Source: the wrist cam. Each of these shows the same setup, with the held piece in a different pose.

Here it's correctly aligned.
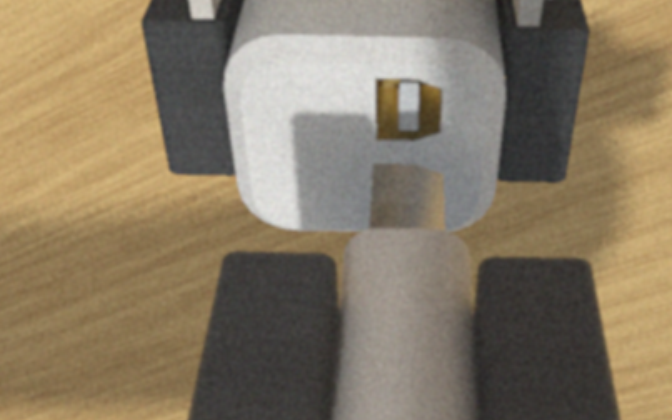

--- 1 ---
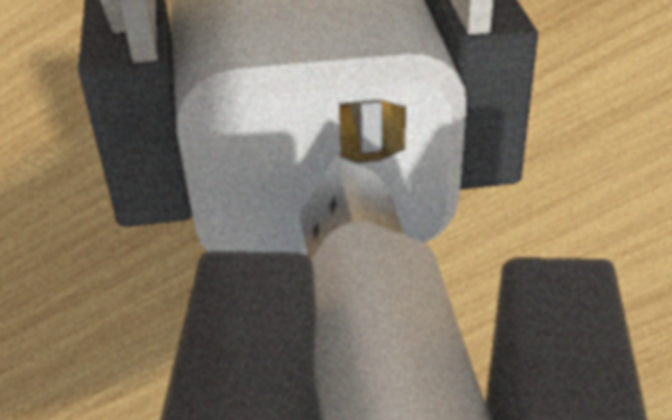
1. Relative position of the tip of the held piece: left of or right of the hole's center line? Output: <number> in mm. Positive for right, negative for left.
-5

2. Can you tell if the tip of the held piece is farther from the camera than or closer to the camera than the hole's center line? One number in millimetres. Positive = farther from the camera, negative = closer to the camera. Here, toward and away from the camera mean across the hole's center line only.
-1

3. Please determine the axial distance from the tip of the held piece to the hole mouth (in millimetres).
11

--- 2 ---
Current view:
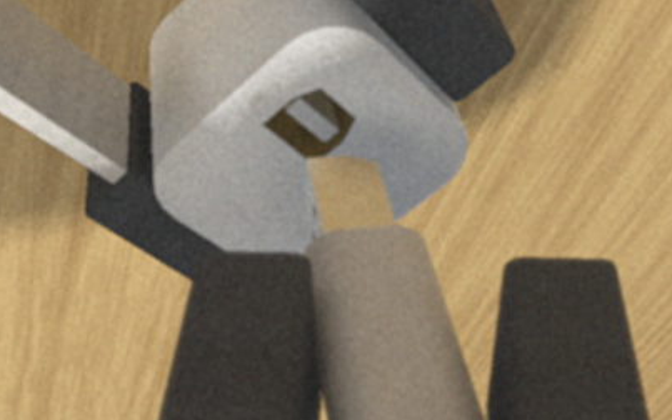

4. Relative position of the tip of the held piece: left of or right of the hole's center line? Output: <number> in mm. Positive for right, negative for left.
1

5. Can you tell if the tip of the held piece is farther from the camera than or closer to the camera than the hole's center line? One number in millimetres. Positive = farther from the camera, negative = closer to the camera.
0

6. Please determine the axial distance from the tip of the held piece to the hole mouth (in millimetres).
12

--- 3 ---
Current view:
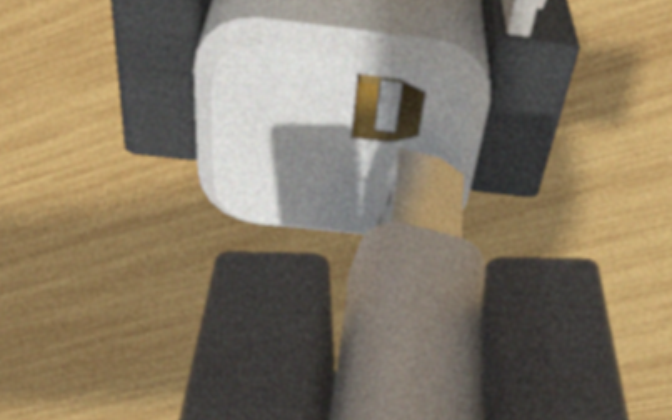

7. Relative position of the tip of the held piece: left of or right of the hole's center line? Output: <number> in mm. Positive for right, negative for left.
4

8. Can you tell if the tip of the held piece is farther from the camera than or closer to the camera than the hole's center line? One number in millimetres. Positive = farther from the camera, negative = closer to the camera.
1

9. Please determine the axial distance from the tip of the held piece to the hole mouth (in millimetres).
12

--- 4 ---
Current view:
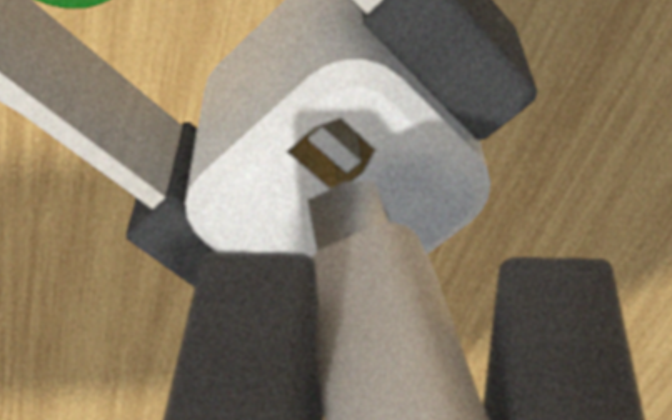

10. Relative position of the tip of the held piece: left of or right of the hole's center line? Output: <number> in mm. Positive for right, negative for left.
2

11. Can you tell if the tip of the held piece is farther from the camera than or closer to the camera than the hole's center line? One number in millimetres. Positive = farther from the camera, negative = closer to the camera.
0

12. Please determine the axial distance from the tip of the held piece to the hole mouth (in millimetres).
12

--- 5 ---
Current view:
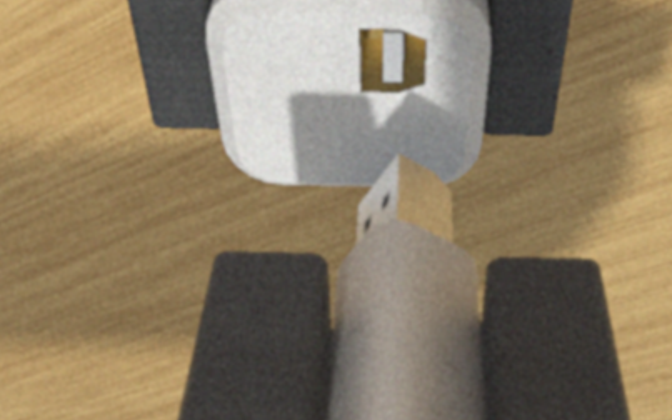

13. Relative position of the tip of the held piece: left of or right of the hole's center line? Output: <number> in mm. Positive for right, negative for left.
2

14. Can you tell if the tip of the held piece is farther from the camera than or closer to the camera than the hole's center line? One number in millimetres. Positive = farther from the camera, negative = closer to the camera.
4

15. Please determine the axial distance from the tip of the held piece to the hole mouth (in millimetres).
19

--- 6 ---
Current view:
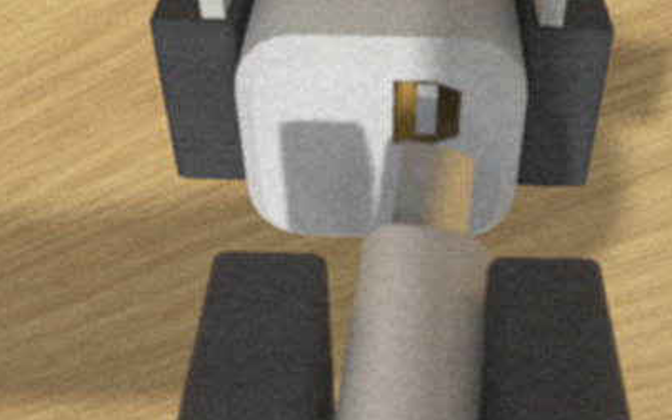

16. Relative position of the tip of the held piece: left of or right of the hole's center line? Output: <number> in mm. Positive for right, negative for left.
1

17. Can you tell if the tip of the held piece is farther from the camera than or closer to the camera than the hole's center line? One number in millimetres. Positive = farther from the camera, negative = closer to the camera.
-1

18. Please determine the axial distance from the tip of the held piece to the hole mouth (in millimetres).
13

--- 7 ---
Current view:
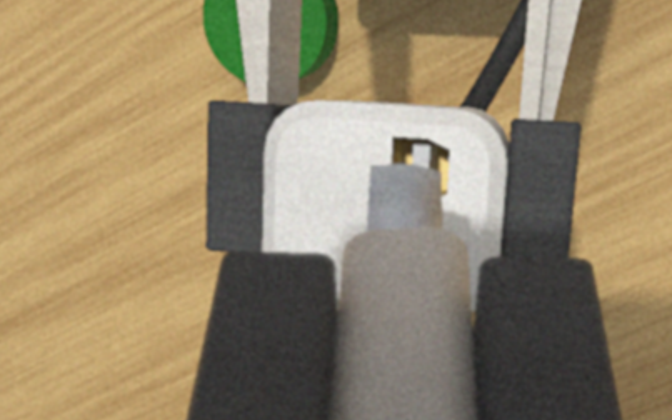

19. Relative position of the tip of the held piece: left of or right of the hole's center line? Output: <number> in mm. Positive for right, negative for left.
2

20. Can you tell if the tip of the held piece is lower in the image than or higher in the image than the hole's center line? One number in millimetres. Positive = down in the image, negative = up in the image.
1

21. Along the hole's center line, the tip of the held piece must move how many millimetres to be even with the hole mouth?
Hard to tell when looking along the axis: probably 23 to 37 mm. A look from the side would help.
